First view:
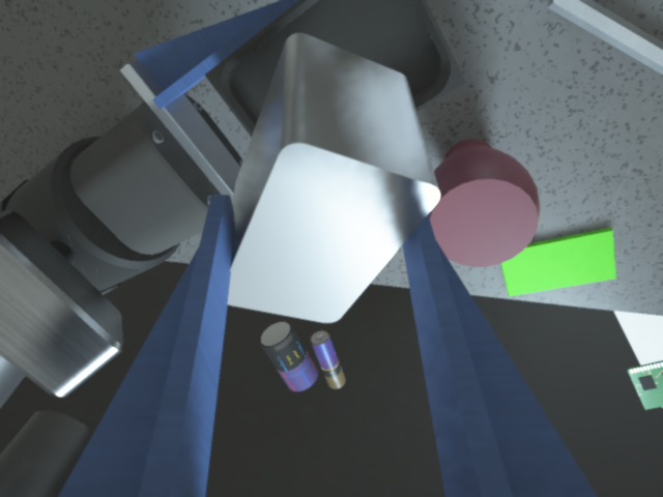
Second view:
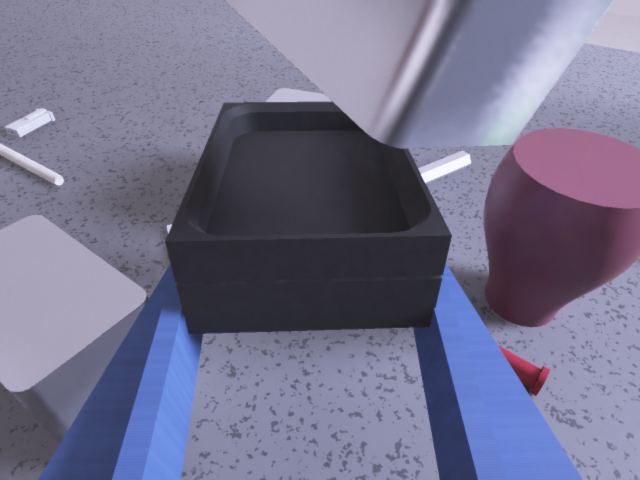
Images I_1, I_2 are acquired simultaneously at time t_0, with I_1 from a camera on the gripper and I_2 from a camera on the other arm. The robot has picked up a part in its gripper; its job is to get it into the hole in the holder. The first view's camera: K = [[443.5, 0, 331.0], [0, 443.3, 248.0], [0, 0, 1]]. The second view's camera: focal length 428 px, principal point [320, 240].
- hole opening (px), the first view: [333, 78]
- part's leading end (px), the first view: [313, 140]
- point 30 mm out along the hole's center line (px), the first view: [325, 99]
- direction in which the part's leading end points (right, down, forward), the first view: [-0.04, -0.77, 0.64]
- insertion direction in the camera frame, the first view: [0.07, -0.52, 0.85]
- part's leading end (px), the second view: [354, 58]
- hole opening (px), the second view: [306, 150]
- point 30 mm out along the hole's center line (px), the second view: [304, 10]
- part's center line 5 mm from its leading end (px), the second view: [365, 31]
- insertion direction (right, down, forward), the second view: [0.00, 0.81, 0.59]
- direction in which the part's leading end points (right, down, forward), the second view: [-0.33, 0.72, 0.61]
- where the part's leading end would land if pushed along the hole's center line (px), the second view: [348, 171]
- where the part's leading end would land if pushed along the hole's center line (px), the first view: [320, 119]
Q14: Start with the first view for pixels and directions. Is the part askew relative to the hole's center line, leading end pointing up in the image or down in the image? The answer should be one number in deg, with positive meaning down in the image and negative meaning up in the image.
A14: -19
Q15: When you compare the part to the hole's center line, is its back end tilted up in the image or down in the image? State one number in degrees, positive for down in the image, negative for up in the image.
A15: 19
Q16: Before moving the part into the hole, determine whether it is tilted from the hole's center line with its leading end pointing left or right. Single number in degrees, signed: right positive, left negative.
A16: -6
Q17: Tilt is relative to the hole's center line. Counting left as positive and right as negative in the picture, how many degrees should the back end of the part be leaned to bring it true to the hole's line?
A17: 6°
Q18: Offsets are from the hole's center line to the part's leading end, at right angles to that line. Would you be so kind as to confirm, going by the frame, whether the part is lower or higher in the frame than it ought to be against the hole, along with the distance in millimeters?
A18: Lower, 13.8 mm
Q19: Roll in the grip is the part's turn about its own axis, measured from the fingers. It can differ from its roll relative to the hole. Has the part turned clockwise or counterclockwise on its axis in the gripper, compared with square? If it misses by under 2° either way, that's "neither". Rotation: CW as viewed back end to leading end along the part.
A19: clockwise
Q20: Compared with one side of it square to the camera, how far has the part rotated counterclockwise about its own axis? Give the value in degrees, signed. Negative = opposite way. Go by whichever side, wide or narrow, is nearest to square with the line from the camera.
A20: -23
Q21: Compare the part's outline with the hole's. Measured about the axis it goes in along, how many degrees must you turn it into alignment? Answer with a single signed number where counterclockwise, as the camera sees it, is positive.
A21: -33 degrees
